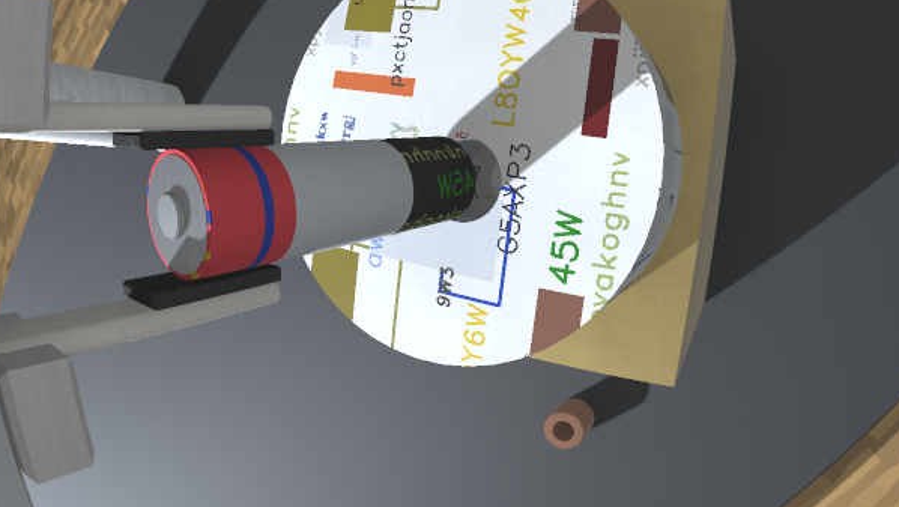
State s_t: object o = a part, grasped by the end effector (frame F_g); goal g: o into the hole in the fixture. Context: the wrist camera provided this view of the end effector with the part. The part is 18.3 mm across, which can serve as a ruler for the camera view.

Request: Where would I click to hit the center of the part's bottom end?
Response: (441, 178)
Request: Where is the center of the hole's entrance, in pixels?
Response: (462, 179)
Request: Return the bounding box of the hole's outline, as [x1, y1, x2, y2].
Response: [425, 137, 501, 222]
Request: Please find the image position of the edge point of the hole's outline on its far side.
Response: (425, 178)
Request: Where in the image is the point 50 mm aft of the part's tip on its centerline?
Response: (256, 204)
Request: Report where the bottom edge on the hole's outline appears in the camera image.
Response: (461, 222)
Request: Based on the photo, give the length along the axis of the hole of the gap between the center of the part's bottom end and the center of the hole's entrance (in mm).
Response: 4.5 mm
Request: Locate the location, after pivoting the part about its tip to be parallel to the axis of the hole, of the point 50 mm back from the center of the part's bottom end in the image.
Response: (283, 173)
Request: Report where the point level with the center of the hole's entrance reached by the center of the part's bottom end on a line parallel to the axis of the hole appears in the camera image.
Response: (450, 178)
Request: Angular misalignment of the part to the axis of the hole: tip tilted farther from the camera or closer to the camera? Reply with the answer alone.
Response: closer
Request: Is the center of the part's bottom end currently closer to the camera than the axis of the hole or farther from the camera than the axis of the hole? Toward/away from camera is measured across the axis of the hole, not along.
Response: farther
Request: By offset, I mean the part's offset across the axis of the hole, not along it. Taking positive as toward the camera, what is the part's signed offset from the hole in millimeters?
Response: -2.9 mm
